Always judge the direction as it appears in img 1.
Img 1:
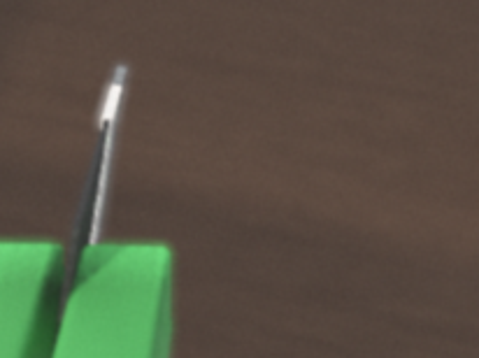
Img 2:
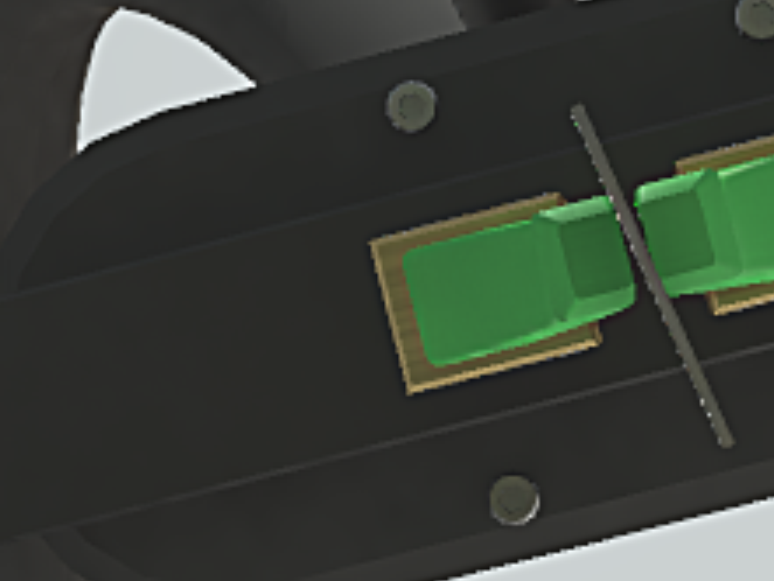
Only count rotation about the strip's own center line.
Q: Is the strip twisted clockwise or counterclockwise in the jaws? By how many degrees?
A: 10 degrees clockwise
